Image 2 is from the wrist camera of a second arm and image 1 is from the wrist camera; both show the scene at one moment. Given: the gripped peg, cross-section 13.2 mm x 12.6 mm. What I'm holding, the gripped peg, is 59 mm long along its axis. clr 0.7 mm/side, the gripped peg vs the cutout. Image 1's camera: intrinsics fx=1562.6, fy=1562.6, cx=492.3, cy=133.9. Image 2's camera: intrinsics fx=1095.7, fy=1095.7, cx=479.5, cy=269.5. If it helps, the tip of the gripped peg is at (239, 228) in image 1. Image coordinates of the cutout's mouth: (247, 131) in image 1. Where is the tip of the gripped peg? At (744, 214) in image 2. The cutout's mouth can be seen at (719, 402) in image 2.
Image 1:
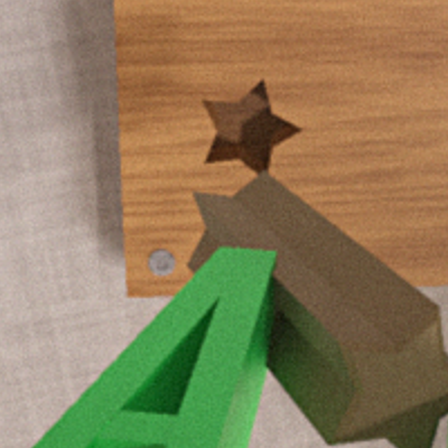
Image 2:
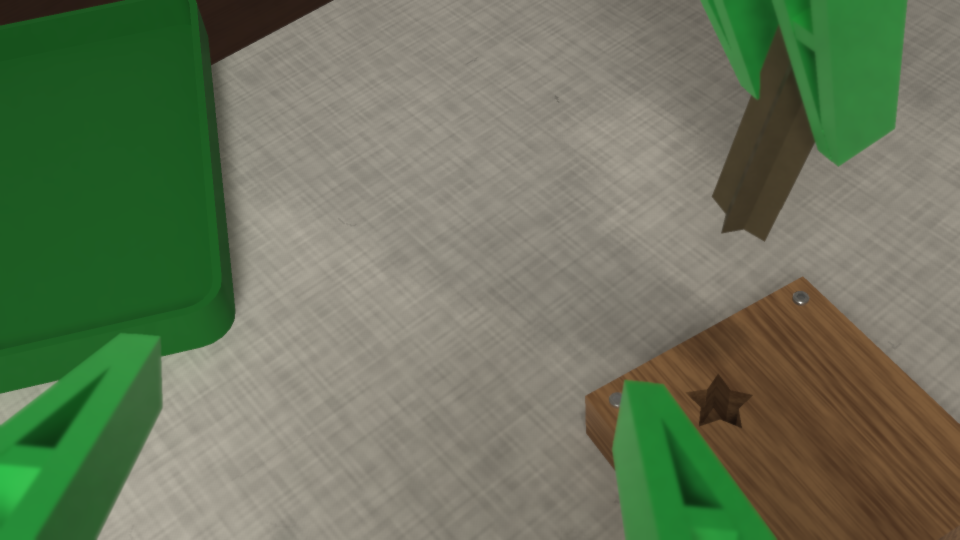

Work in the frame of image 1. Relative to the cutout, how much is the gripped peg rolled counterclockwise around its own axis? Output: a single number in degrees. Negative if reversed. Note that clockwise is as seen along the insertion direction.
-6
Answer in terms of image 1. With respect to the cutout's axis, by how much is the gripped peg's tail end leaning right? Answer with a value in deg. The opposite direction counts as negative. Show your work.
Leading end at (239, 228)
50 mm back along its center line: (372, 359)
If it were straight, that would be at (224, 364)
The difference has a component of 147.9 px right
At about 12.74 px/mm, that's 147.9 / 12.74 = 11.6 mm
Its tail end leans asin(11.6 / 50) = 13° that way, so its leading end points left
So: 13
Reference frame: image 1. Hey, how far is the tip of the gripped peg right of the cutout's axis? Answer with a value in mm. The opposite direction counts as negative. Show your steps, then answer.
Leading end at (239, 228), cutout at (247, 131)
Gap along the axis ≈ 65.3 mm
Pushed straight in, it lands at (249, 135)
Its miss has a component of 1.2 px right
Scale that way ≈ 6.73 px/mm
Offset = 1.2 / 6.73 = 0.2 mm
So: 0.2
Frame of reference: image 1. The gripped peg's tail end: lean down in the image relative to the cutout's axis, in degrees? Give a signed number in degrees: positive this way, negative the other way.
1
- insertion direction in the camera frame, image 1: [-0.14, -0.16, 0.98]
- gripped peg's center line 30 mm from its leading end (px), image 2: (787, 119)
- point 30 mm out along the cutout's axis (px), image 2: (730, 325)
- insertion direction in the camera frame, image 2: [0.09, 0.64, 0.76]
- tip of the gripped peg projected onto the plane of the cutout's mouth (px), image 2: (717, 404)
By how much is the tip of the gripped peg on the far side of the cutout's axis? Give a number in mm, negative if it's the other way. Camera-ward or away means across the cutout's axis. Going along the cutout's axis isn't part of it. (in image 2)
-0.6
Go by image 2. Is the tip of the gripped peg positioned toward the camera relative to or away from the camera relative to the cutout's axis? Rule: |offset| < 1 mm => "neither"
neither
